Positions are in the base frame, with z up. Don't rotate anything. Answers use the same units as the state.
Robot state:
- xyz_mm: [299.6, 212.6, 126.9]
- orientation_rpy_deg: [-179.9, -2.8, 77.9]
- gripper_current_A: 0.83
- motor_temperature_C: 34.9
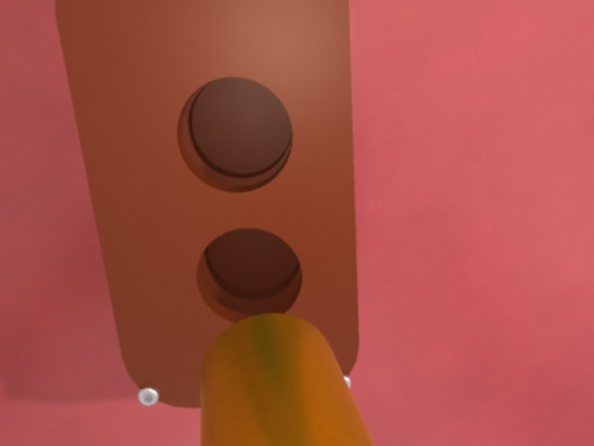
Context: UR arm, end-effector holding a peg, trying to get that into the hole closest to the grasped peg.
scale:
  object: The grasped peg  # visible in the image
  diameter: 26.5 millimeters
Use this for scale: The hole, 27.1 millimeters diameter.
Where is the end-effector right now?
[299.6, 212.6, 126.9]

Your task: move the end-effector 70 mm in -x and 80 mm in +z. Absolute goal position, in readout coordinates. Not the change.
[229.6, 212.6, 206.9]
